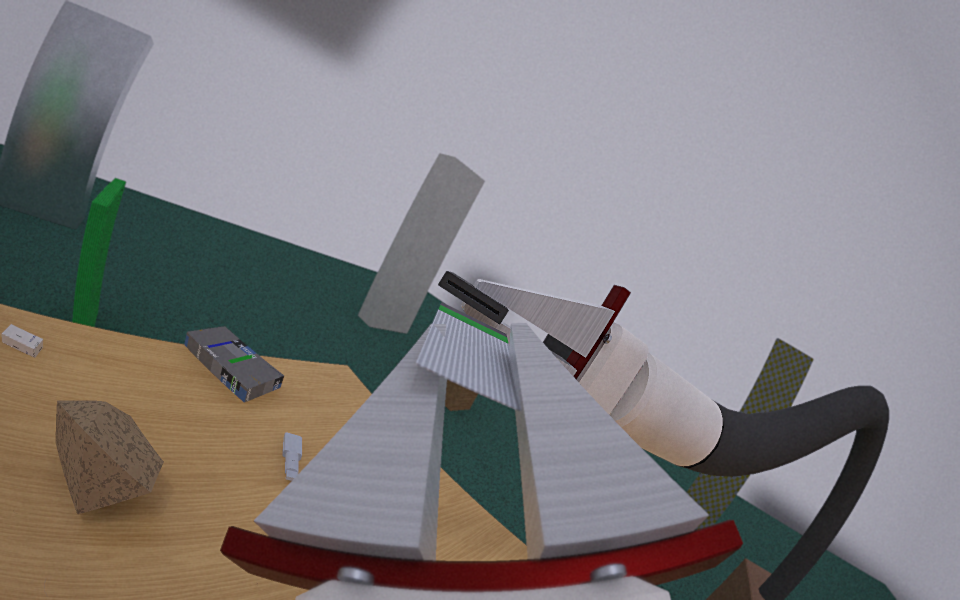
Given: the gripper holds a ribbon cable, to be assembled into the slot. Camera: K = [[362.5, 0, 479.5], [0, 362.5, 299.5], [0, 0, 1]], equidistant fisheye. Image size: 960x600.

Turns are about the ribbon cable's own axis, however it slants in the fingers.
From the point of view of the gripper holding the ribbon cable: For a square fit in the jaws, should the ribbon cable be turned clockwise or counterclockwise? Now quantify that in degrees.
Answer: Counterclockwise, 27.8 degrees

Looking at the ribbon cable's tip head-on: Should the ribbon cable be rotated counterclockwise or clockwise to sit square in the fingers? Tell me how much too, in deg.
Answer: Clockwise, 27.8 degrees
